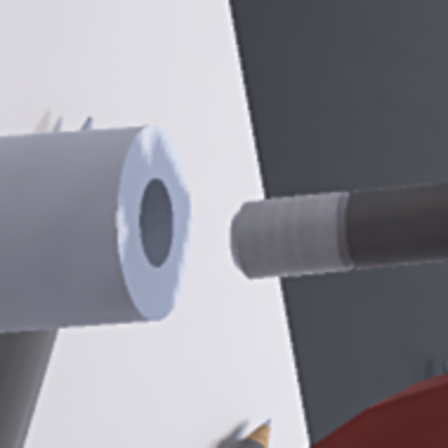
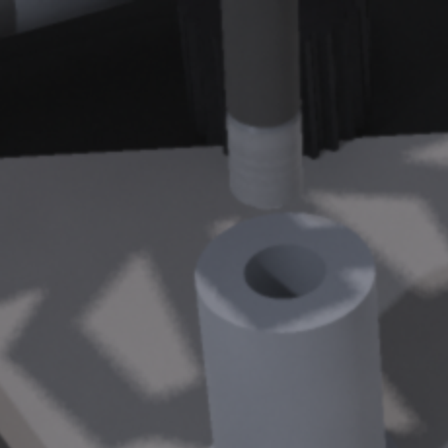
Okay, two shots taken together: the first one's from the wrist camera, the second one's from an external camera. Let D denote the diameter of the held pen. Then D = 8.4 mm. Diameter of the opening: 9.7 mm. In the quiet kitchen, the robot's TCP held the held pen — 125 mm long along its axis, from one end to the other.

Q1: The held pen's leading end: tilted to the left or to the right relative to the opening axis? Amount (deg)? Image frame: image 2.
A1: Left, 2°
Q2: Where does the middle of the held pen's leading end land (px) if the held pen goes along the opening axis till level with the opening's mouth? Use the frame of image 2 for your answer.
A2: (272, 254)
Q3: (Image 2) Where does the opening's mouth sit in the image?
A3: (285, 271)
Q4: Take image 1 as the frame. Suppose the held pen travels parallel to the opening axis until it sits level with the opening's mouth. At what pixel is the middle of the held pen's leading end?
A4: (149, 247)
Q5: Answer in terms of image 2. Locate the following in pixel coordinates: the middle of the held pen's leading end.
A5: (266, 191)
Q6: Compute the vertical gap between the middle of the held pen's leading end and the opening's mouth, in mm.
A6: 9.7 mm
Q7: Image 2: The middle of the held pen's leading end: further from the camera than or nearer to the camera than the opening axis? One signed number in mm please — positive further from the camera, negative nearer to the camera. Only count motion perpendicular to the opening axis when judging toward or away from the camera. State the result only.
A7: 3.2
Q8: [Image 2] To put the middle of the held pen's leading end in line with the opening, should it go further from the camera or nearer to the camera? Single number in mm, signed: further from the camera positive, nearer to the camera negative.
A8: -3.2
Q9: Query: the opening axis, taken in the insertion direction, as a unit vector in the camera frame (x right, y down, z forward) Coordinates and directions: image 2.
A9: [0.01, 0.66, 0.75]
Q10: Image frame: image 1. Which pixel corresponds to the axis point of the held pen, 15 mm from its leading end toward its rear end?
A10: (379, 227)
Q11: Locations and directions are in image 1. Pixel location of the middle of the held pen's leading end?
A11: (240, 241)
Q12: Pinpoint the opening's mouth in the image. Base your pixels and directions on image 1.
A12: (157, 222)
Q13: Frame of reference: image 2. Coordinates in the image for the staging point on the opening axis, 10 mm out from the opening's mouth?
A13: (279, 206)
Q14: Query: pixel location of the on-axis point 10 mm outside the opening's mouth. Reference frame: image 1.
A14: (249, 215)
